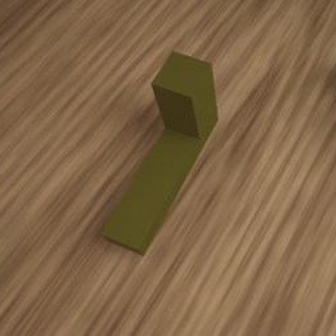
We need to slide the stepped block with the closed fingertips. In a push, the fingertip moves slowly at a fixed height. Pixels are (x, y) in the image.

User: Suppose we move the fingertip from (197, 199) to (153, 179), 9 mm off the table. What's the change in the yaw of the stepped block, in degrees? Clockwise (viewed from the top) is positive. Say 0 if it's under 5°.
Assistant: 23
